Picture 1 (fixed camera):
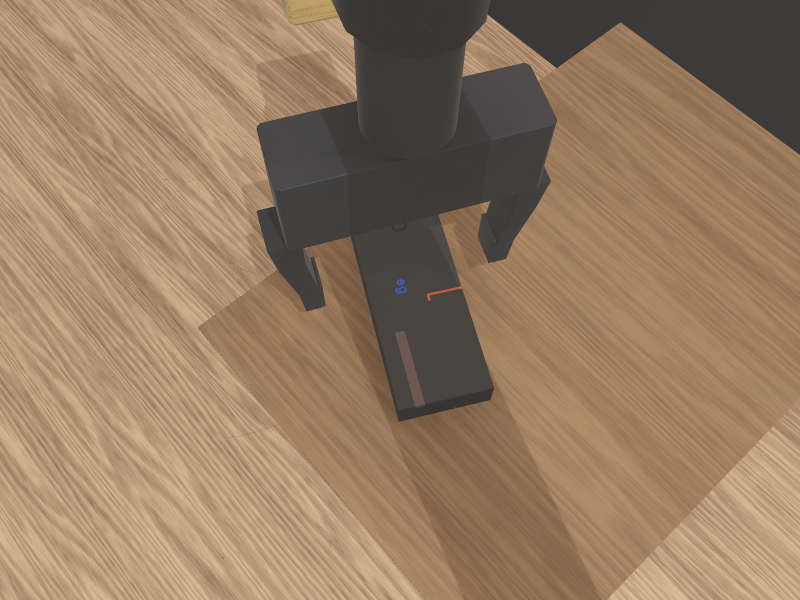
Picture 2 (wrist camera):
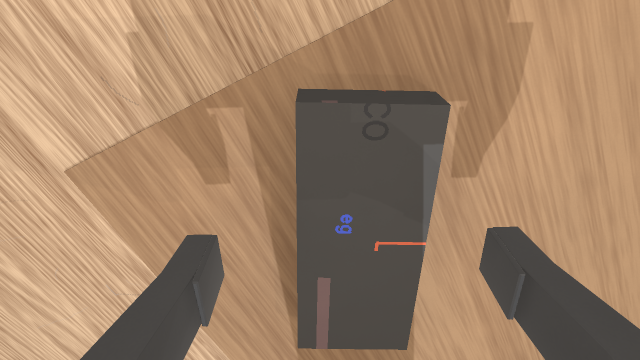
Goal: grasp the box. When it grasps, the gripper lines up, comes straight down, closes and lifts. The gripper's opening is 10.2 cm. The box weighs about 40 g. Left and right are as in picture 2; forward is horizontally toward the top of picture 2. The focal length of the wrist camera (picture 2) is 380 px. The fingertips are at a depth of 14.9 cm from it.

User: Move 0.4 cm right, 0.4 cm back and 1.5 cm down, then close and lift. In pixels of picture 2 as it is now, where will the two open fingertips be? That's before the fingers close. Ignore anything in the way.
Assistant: (239, 239) and (476, 233)

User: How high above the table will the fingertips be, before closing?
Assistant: 2.5 cm

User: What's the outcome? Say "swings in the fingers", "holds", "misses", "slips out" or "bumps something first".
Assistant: misses
